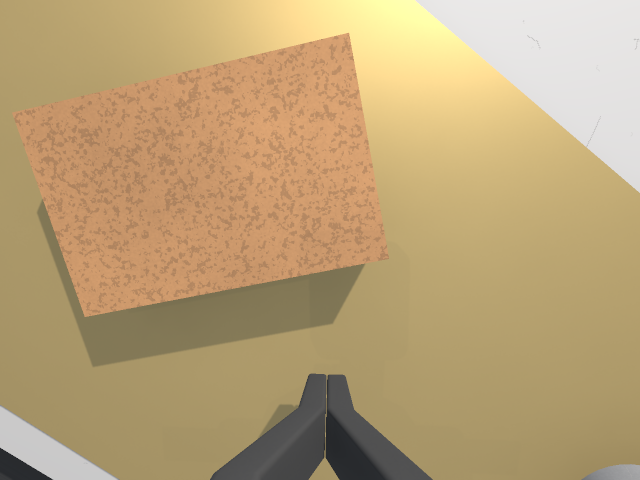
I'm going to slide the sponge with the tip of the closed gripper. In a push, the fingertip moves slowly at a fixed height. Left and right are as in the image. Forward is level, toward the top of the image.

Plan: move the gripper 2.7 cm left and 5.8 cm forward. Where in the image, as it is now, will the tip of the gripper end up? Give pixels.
(238, 229)

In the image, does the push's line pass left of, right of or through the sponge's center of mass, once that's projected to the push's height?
Through it

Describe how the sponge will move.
It slides along with almost no turn.

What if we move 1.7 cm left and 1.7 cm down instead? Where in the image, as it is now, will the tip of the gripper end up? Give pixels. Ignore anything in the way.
(281, 370)

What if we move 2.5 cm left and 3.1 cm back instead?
(255, 475)

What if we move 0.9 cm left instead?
(300, 397)

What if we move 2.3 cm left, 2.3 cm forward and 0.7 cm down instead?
(260, 325)
